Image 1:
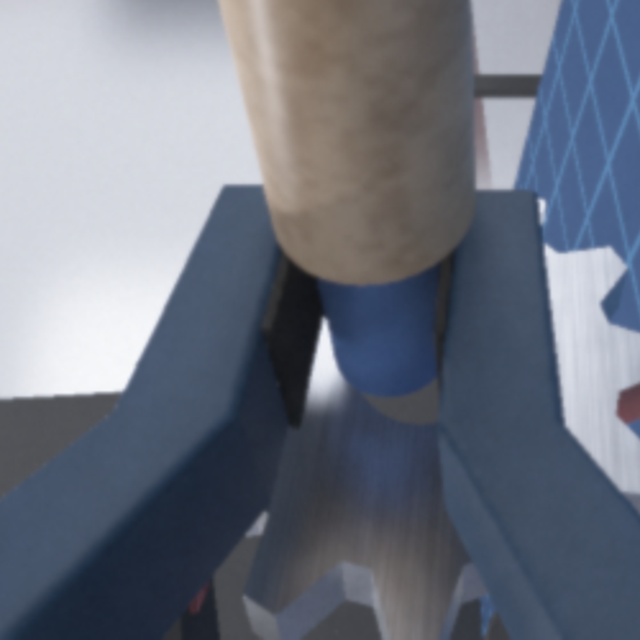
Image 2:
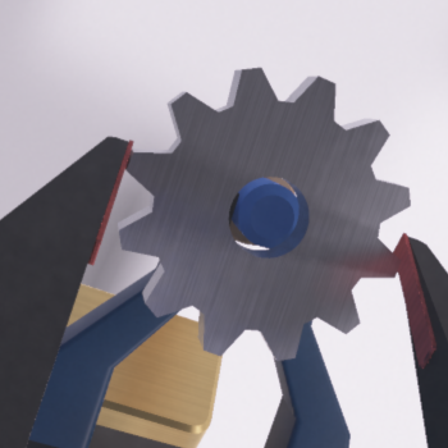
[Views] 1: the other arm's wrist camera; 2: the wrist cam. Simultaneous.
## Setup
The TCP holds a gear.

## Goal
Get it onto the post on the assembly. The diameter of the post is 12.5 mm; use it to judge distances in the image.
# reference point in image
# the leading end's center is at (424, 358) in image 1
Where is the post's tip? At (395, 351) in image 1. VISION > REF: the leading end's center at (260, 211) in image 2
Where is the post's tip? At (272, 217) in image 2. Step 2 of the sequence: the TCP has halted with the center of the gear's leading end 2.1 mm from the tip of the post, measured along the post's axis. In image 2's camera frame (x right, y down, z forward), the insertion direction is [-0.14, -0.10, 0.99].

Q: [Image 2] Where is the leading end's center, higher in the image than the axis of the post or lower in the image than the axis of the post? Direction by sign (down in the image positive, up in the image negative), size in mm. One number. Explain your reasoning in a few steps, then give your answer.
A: Leading end at (260, 211), post at (272, 217)
Gap along the axis ≈ 2.1 mm
Pushed straight on, it lands at (259, 210)
Its miss has a component of 7.5 px up in the image
Scale that way ≈ 5.26 px/mm
Offset = 7.5 / 5.26 = 1.4 mm
So: -1.4

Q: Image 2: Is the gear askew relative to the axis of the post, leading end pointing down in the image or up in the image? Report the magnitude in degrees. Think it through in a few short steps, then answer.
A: Leading end at (260, 211)
10 mm back along its center line: (271, 219)
If it were straight, that would be at (268, 217)
The difference has a component of 1.9 px down in the image
At about 5.67 px/mm, that's 1.9 / 5.67 = 0.3 mm
Its tail end leans asin(0.3 / 10) = 2° that way, so its leading end points up in the image
So: 2 deg up

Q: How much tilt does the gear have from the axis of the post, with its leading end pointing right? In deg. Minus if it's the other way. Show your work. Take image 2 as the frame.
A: Leading end at (260, 211)
10 mm back along its center line: (271, 219)
If it were straight, that would be at (268, 217)
The difference has a component of 2.7 px right
At about 5.65 px/mm, that's 2.7 / 5.65 = 0.5 mm
Its tail end leans asin(0.5 / 10) = 3° that way, so its leading end points left
So: -3

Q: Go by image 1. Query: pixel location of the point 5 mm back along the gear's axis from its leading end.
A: (424, 384)

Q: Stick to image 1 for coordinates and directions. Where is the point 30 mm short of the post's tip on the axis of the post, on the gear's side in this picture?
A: (413, 487)

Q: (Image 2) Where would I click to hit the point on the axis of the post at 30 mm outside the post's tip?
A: (301, 239)

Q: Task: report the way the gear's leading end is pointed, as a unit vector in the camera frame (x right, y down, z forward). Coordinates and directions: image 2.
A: [-0.19, -0.13, 0.97]

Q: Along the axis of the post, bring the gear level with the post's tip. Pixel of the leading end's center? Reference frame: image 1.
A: (423, 347)
